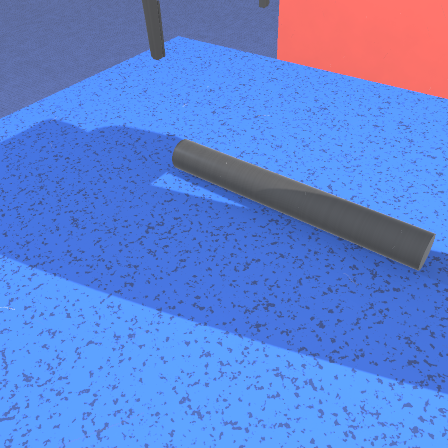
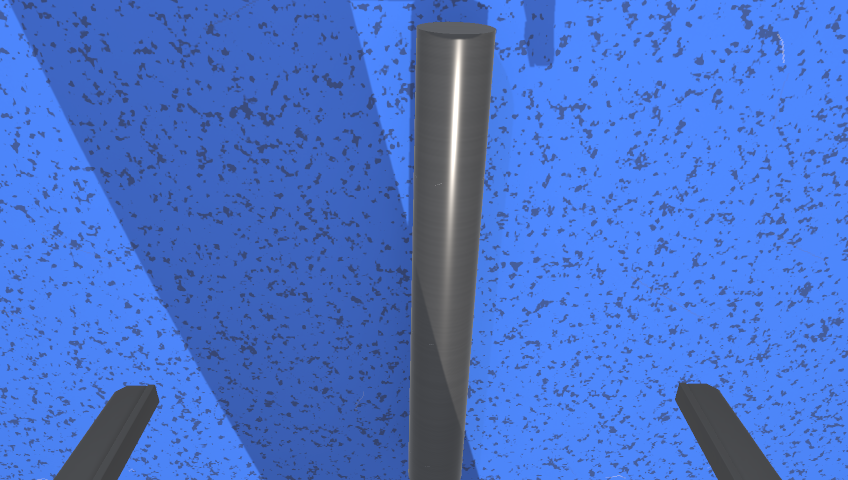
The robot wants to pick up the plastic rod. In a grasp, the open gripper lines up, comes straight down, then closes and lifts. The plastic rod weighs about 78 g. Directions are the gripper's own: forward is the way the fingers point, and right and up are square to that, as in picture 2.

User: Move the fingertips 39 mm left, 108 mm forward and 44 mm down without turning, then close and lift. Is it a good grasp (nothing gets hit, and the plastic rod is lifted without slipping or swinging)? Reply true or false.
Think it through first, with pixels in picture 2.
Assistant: Open fingertips: (188, 284) and (442, 283)
Their height above the table: 11 mm
Way in: a finger hits the plastic rod at (445, 297).
Answer: false
